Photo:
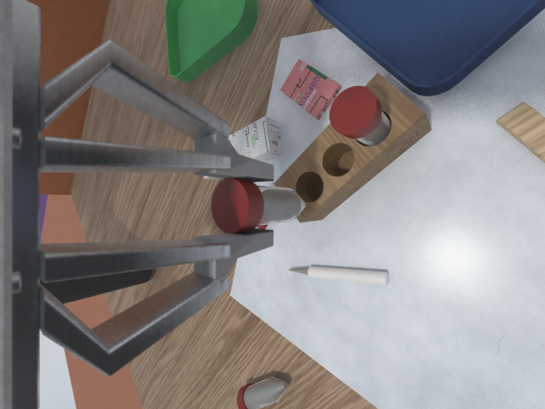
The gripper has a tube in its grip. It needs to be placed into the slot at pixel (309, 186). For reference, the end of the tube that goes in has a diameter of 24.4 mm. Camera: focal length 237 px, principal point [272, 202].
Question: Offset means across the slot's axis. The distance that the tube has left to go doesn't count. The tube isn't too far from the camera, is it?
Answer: No, it isn't.
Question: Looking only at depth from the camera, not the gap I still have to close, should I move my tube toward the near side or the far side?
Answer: Toward the far side.
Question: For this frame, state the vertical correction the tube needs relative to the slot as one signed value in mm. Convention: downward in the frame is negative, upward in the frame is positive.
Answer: +15 mm
